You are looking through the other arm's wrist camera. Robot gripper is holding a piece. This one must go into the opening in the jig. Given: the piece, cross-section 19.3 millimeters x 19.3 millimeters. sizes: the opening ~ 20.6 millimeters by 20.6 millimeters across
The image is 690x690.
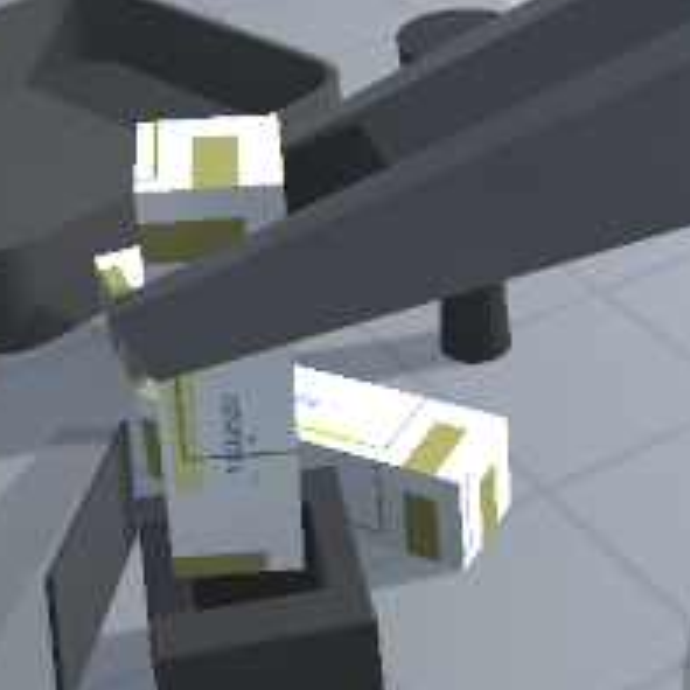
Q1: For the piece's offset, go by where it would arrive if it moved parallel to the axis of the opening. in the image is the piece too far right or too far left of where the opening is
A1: too far left
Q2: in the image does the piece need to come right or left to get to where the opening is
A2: right
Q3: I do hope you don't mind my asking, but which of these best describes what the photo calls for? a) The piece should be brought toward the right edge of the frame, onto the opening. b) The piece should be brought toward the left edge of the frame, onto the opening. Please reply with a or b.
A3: a
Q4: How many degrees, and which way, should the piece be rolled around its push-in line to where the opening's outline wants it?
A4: 5° counterclockwise.
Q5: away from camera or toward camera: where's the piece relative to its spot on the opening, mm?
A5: away from camera, 2 mm
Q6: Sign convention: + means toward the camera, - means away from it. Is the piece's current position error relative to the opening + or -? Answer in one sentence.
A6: The error is -.
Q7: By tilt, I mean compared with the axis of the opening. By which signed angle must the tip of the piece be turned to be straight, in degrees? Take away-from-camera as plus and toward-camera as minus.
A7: -2°
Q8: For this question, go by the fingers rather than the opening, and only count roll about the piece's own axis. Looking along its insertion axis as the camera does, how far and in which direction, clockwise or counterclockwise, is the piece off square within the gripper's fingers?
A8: It's 19° counterclockwise off square in the fingers.
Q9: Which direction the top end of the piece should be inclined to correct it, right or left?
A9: It should be inclined to the left.
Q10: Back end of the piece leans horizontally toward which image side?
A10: Right
